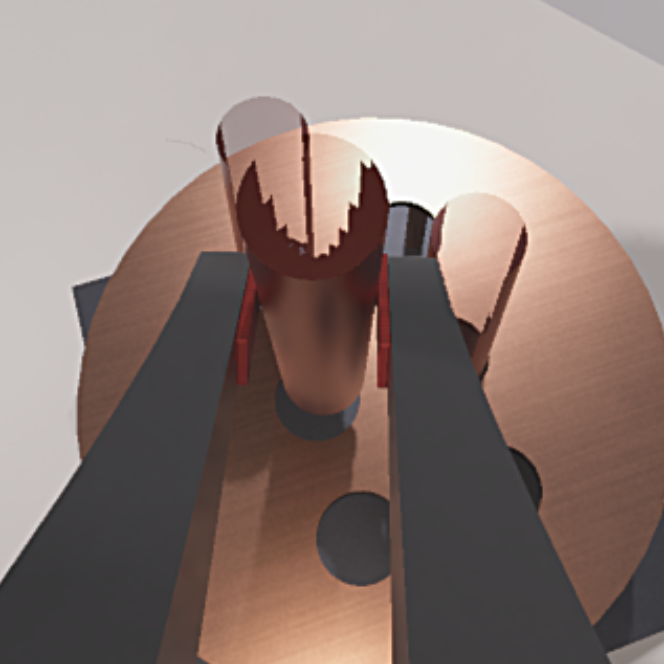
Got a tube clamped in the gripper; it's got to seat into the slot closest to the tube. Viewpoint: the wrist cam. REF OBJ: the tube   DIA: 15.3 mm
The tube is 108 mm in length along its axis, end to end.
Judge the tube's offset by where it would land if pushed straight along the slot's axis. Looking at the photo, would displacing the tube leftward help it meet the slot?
Yes
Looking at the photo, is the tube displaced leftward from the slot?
No
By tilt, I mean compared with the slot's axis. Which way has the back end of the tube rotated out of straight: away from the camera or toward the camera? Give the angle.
Toward the camera, 8°
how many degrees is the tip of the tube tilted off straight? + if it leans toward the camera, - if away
-8°
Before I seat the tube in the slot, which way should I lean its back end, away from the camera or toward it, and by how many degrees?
Away from the camera, by 8 degrees.
